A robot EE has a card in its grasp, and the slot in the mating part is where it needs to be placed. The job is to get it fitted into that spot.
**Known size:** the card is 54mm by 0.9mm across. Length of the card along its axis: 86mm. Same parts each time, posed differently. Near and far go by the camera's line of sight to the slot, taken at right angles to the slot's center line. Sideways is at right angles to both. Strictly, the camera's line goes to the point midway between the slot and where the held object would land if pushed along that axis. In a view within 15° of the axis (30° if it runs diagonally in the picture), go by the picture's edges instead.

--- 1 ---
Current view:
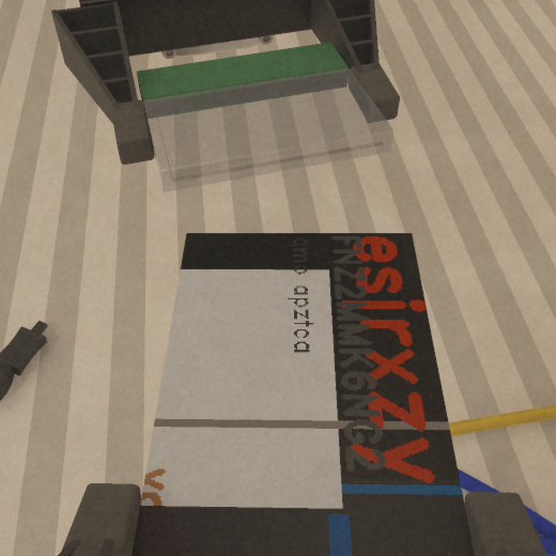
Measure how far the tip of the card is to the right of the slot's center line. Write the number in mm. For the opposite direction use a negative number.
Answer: -3.3

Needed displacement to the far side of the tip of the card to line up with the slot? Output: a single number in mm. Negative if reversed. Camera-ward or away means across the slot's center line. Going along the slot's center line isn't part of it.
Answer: -8.7

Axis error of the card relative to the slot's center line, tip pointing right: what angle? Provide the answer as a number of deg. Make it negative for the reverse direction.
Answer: +15

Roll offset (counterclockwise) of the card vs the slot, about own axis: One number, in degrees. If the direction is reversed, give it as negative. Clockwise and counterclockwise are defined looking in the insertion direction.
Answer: -1

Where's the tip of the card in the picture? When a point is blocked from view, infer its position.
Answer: (298, 233)

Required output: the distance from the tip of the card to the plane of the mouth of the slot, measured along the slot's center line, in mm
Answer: 17.7 mm

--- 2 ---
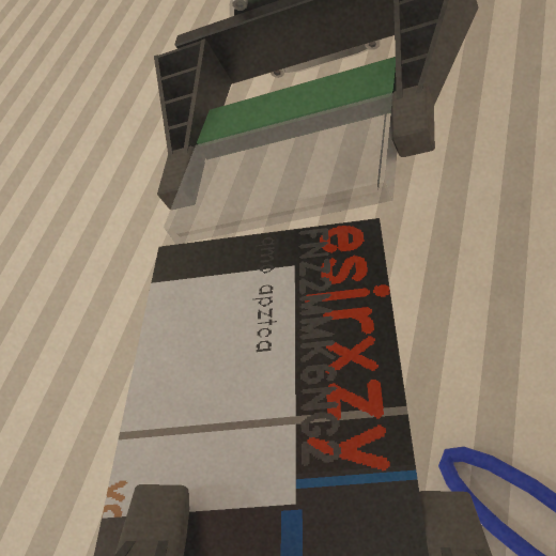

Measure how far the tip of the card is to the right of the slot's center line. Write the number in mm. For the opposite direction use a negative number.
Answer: 0.0

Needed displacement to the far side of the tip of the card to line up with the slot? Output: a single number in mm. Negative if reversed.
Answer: 0.0

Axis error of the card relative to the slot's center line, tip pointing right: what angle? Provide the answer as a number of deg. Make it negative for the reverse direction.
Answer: -8

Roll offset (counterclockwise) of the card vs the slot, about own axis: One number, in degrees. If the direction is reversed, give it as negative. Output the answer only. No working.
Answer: -13

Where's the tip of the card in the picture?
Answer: (266, 233)

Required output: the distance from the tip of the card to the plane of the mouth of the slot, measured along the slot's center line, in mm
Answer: 6.2 mm

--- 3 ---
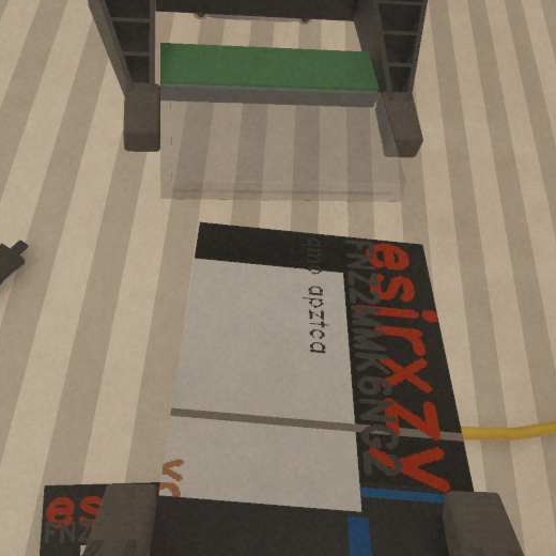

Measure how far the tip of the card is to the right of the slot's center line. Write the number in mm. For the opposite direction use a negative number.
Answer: +4.8

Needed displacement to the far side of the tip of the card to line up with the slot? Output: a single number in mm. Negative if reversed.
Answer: -6.0

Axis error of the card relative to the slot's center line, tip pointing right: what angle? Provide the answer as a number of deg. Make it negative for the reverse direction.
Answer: +5

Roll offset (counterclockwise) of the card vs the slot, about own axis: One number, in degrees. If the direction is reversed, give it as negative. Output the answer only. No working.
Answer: 0

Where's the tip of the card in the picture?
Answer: (311, 234)

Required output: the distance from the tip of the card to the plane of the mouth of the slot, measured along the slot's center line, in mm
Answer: 9.3 mm

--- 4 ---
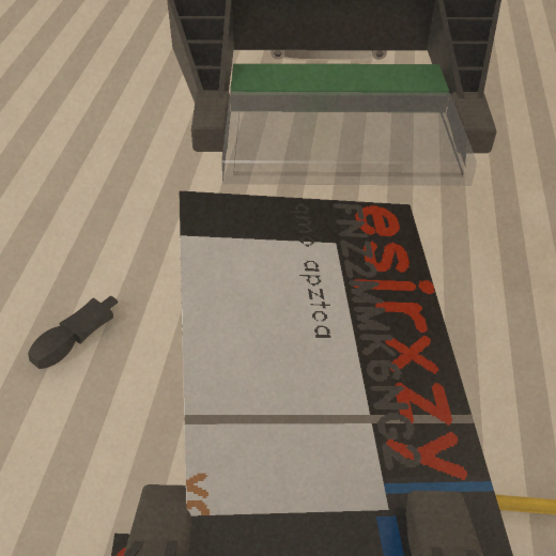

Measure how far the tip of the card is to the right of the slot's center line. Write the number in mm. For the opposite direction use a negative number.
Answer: -12.0

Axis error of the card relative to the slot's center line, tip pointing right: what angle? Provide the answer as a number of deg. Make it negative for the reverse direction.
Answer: -5

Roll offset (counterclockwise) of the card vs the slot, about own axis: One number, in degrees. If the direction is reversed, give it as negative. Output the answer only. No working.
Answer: -10

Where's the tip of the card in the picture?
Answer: (297, 198)

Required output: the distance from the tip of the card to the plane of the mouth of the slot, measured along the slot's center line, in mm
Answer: 9.4 mm

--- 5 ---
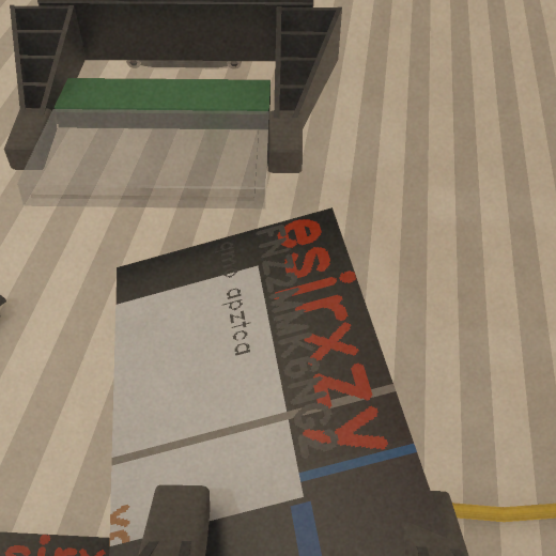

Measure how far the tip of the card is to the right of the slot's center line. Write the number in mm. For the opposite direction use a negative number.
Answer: +21.1

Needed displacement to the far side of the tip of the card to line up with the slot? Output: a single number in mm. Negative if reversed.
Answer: -2.5

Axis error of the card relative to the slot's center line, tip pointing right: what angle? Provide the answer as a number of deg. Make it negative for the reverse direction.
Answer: -9

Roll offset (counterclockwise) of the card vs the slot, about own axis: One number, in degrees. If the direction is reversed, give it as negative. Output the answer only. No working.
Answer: +13

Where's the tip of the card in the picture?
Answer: (224, 238)

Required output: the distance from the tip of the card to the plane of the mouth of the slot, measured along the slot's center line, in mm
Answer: 6.7 mm

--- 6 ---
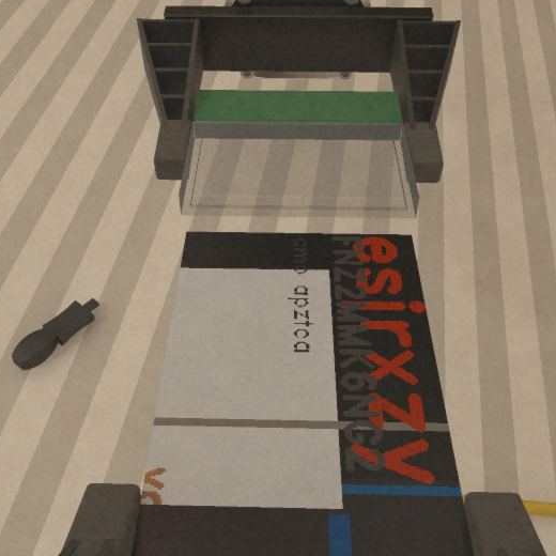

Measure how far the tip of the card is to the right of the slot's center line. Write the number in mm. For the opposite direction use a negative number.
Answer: 0.0

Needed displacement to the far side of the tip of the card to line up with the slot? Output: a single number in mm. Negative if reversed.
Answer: 0.0

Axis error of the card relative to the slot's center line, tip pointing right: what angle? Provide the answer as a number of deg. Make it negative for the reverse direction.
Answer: 0

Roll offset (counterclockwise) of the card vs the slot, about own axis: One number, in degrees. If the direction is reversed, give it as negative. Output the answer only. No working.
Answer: 0

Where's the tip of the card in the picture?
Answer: (298, 233)

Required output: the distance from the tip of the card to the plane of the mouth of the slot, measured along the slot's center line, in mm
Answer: 10.2 mm

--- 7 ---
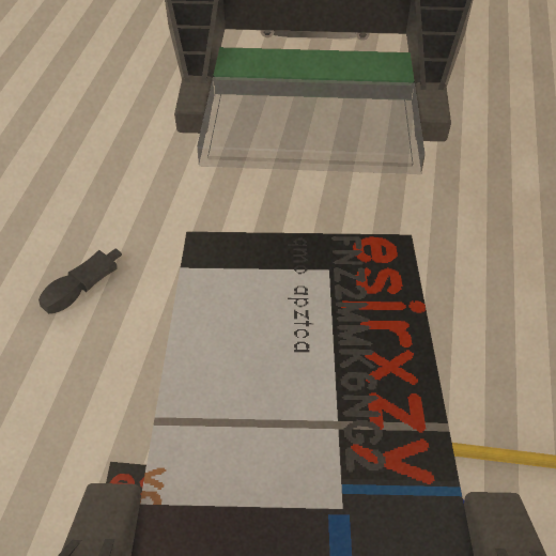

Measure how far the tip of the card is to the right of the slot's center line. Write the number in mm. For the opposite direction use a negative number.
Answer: -1.9

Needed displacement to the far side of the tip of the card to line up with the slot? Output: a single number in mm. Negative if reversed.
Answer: -1.6

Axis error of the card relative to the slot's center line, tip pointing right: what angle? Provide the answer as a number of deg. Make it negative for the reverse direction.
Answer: -2

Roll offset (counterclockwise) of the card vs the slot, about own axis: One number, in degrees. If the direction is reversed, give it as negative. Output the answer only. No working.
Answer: 0

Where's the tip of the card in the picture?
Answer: (298, 233)

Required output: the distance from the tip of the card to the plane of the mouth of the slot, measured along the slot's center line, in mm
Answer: 26.6 mm

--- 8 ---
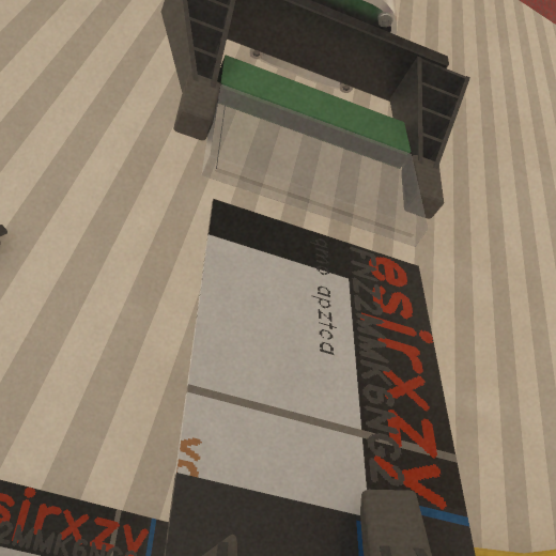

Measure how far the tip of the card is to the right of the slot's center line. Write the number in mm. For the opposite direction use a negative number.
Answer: -0.1

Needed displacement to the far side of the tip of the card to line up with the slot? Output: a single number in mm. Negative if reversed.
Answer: -0.1

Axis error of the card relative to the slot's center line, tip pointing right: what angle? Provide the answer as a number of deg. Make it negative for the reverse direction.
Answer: 0

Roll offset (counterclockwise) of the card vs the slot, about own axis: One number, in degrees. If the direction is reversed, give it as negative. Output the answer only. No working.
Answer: 0

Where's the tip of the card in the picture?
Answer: (318, 234)

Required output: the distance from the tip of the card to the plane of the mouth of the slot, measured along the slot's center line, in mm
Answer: 11.7 mm
